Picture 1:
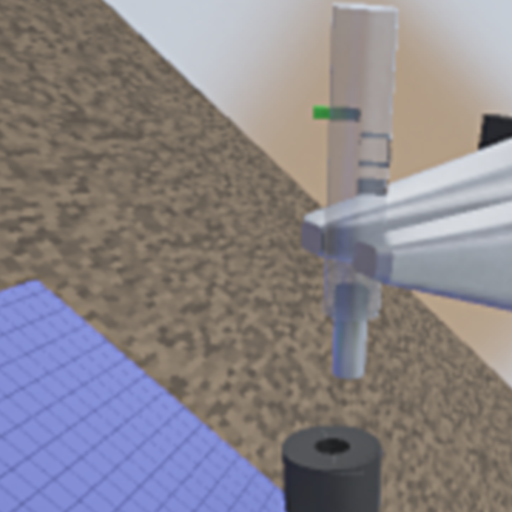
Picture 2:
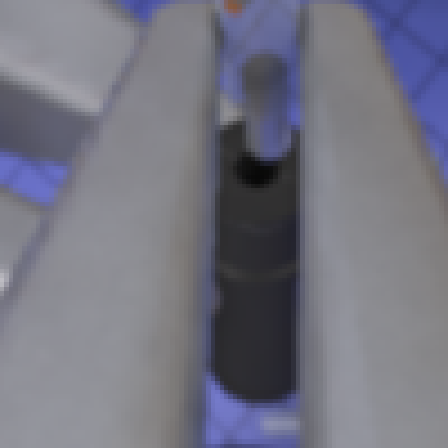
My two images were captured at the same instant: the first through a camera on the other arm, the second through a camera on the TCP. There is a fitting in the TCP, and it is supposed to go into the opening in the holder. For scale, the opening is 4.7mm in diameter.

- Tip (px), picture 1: (348, 372)
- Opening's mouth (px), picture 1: (331, 446)
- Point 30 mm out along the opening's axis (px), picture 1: (330, 205)
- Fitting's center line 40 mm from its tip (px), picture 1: (365, 10)
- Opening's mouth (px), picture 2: (257, 168)
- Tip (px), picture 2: (269, 142)
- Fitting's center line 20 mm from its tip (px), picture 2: (258, 2)
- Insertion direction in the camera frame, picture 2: [-0.04, 0.70, 0.71]
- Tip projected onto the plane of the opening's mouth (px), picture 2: (270, 196)
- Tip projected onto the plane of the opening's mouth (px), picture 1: (347, 436)
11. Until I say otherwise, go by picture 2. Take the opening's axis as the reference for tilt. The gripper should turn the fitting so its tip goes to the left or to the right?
So the tip goes to the left.
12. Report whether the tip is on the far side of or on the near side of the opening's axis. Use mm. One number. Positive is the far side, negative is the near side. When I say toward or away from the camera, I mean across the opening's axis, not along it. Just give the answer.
-3
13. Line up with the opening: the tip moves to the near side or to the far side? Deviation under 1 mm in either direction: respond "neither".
Far side
